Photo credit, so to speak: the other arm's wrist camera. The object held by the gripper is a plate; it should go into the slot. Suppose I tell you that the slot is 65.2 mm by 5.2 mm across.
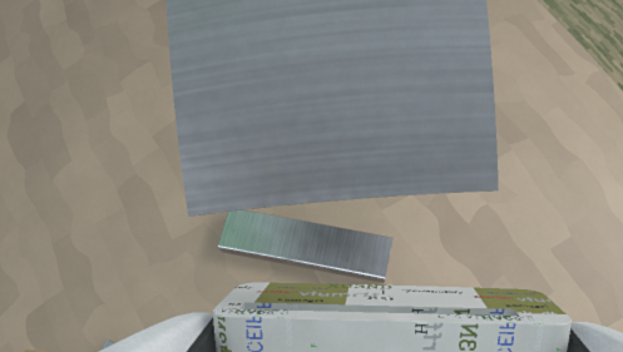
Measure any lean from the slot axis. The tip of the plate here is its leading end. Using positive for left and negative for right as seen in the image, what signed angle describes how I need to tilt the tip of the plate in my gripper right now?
6°
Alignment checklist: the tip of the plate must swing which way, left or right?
left
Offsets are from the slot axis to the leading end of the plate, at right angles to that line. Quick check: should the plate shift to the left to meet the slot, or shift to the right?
It should shift to the right.
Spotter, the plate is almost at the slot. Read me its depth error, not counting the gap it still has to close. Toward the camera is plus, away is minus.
+7 mm
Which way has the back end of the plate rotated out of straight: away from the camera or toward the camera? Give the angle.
Toward the camera, 2°
